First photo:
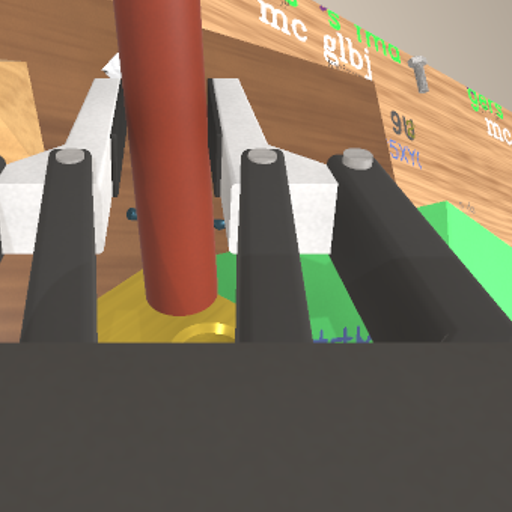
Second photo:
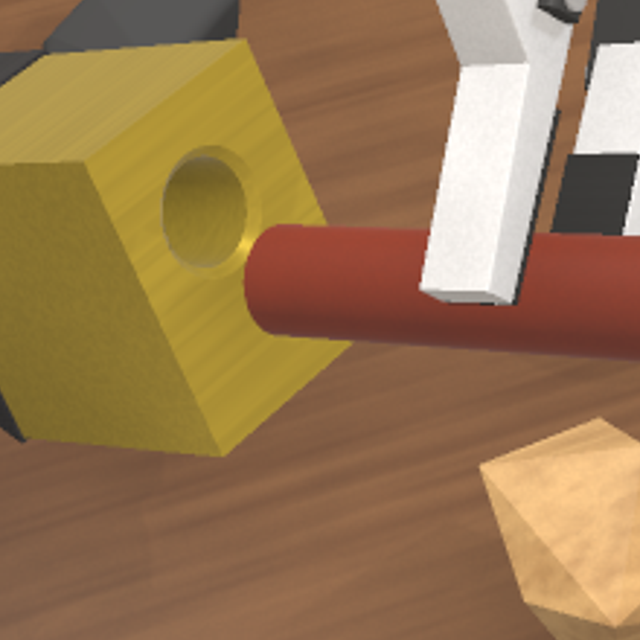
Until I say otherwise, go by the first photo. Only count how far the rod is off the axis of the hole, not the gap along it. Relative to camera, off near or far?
Far

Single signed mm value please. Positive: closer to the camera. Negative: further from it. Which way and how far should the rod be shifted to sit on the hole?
7.9

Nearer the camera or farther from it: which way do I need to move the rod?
Nearer the camera.

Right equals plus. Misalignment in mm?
-8.7 mm

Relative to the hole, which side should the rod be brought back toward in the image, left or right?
Right

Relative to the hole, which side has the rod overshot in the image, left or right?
Left

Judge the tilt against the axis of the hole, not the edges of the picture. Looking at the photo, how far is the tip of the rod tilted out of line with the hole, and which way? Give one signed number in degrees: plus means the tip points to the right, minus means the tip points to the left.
6°

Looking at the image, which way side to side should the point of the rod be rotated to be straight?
Left

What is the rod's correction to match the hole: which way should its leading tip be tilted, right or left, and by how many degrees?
Left, 6 degrees
